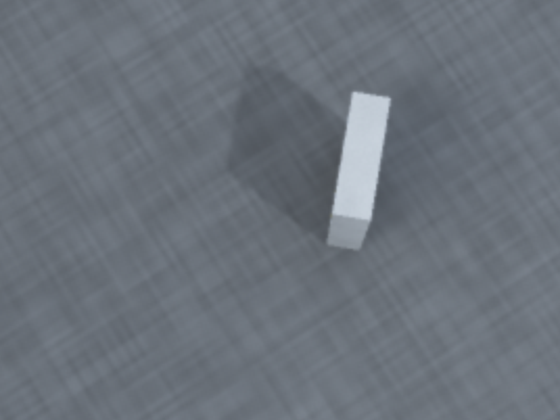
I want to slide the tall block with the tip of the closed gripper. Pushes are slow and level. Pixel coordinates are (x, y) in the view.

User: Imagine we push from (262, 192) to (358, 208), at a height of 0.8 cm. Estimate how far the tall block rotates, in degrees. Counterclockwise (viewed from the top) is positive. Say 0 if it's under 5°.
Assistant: 40
